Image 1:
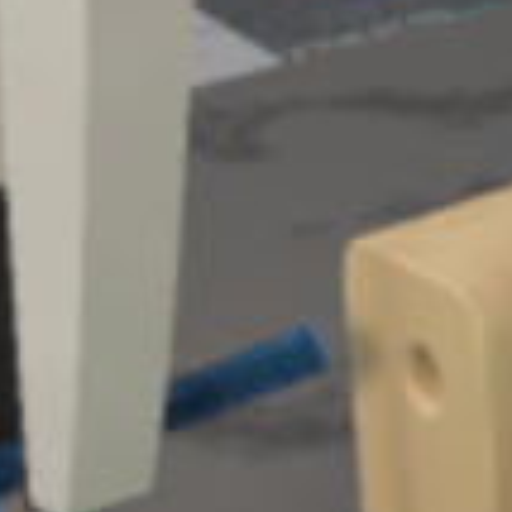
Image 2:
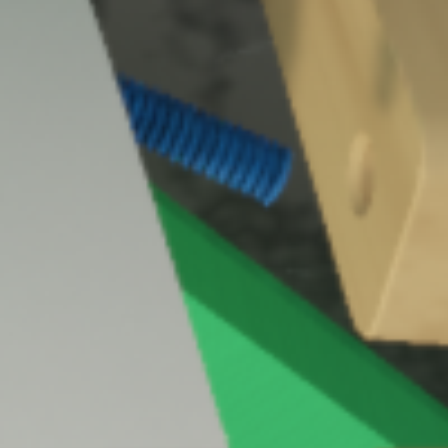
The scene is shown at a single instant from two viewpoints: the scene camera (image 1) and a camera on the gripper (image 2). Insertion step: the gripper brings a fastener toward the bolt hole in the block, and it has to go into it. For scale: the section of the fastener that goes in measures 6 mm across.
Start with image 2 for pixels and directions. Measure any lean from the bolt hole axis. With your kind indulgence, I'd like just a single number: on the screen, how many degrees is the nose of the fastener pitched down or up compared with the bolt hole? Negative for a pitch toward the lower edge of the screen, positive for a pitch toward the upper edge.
-20°
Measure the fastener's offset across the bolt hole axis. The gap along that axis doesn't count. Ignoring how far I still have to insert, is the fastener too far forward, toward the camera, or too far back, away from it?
It's too far forward.
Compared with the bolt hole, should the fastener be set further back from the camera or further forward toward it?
Further back
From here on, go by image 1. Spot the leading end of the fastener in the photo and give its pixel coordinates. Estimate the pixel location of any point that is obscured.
(319, 347)
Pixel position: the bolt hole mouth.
(422, 379)
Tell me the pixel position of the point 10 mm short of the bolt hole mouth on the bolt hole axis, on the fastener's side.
(341, 408)
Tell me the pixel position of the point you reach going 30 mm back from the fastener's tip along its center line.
(42, 458)
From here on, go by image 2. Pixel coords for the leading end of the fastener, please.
(279, 175)
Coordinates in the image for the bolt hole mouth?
(360, 174)
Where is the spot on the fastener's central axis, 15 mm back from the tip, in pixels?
(132, 110)
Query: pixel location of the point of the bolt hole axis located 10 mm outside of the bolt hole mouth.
(258, 166)
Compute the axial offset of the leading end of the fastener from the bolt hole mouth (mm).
10 mm
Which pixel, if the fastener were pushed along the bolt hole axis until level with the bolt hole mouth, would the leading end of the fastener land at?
(383, 183)
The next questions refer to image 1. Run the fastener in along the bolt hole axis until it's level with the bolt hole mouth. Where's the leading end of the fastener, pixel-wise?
(398, 319)
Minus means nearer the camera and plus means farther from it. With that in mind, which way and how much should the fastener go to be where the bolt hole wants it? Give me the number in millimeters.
-1 mm
